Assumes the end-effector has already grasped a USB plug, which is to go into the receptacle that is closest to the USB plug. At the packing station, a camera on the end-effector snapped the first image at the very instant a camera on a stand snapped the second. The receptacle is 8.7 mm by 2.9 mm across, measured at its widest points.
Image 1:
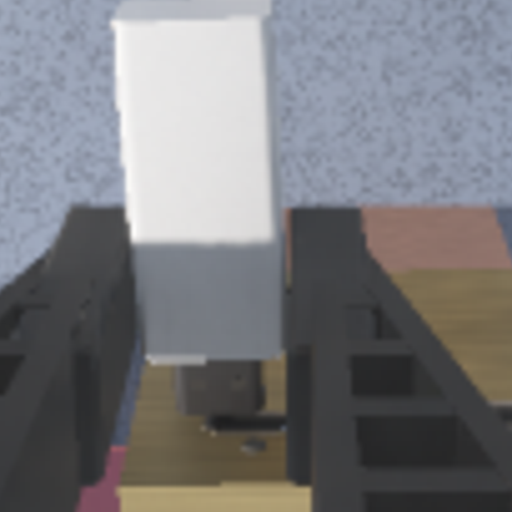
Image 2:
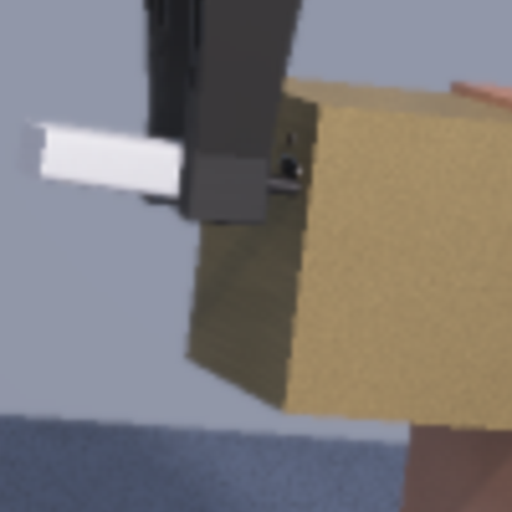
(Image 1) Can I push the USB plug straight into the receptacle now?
Not yet. Tilt the USB plug's tail end 3 deg away from the viewer, pivoting on its tip. Shift the USB plug 3.1 mm to the right and 2.2 mm toward the viewer. Then guide it straight in.
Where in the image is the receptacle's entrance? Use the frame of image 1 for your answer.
(255, 422)
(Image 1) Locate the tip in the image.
(220, 408)
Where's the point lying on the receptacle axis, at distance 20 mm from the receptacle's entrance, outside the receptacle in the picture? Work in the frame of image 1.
(250, 215)
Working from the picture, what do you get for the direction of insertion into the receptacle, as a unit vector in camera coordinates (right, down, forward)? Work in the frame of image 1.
[0.01, 0.94, 0.34]
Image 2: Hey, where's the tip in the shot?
(291, 185)
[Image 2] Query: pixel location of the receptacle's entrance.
(288, 169)
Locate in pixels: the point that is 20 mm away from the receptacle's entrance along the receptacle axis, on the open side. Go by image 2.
(151, 156)
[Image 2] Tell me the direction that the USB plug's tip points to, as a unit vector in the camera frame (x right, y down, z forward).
[0.92, 0.15, 0.35]
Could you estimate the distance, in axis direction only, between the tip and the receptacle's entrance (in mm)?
0.3
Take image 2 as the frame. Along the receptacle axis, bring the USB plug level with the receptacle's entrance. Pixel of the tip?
(293, 186)
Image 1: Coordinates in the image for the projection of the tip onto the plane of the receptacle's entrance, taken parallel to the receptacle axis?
(221, 411)
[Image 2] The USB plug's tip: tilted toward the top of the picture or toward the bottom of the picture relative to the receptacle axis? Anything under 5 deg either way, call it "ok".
ok
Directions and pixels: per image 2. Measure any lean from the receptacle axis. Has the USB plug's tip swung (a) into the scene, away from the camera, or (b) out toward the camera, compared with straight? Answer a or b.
a
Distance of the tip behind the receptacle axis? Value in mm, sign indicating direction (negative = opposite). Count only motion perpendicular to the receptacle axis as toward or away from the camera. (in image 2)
-3.1
